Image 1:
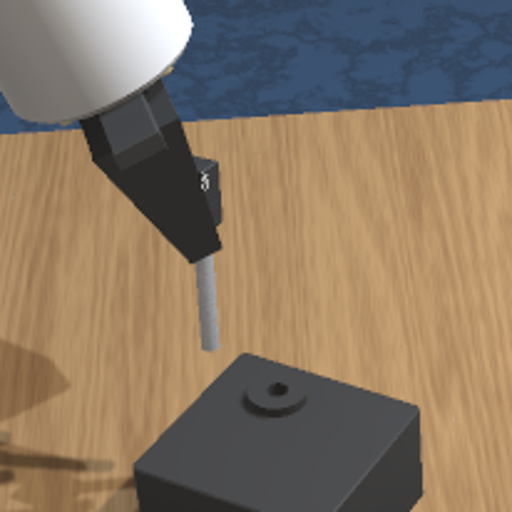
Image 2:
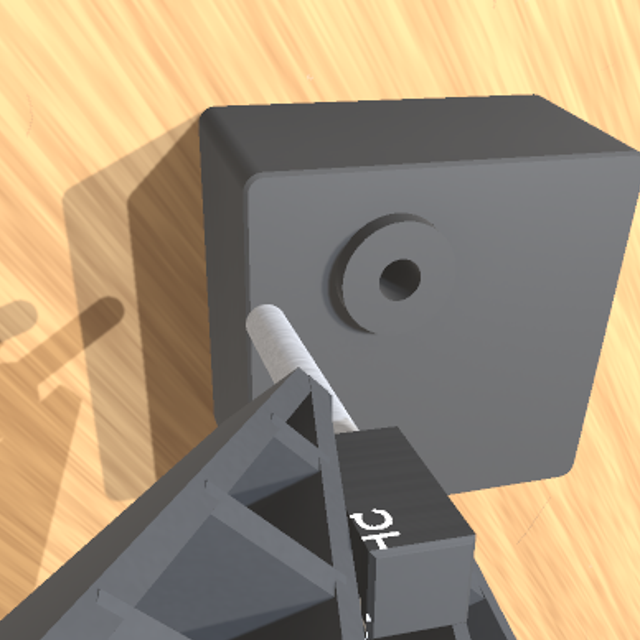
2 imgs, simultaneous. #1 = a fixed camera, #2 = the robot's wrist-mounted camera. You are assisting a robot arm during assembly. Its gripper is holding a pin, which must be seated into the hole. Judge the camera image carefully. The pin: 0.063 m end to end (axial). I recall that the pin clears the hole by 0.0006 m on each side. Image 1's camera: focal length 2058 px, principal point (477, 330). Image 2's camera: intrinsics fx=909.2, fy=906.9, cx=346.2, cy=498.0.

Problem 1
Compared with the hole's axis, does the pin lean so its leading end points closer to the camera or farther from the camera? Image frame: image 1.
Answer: closer
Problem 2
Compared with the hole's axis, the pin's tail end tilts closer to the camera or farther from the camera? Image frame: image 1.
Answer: farther
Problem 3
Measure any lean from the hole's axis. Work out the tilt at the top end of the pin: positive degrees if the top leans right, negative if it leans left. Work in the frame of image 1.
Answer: +2°
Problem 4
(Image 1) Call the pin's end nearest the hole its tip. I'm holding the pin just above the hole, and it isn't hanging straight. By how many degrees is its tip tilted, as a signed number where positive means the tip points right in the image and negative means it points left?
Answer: -2°
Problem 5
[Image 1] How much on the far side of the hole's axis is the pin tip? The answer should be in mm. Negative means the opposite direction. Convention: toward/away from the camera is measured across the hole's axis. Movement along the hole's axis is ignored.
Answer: 13
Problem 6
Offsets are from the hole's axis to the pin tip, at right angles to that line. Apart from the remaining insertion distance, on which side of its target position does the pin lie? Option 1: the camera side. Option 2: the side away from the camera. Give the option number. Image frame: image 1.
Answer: 2
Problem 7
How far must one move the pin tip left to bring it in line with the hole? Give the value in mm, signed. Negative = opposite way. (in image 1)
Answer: -19
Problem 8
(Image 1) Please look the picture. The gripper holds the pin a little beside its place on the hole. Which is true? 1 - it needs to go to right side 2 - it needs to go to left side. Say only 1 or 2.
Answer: 1
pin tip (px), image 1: (210, 346)
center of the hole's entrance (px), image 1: (277, 390)
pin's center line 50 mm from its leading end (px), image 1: (199, 201)
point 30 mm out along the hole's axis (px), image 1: (269, 311)
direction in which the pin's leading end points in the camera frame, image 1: [0.00, 0.86, 0.51]
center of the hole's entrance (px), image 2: (400, 280)
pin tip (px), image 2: (265, 323)
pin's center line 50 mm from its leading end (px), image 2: (375, 512)
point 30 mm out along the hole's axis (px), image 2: (482, 377)
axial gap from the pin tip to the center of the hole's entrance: 9 mm
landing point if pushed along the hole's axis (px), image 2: (250, 295)
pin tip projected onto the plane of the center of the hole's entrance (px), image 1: (213, 370)
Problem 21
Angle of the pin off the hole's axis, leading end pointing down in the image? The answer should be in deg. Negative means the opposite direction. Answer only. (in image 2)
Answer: 6
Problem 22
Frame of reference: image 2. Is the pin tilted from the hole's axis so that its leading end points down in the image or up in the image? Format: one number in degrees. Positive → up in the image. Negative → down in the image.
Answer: -6
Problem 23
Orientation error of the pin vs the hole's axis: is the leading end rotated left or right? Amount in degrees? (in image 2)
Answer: right, 2 degrees
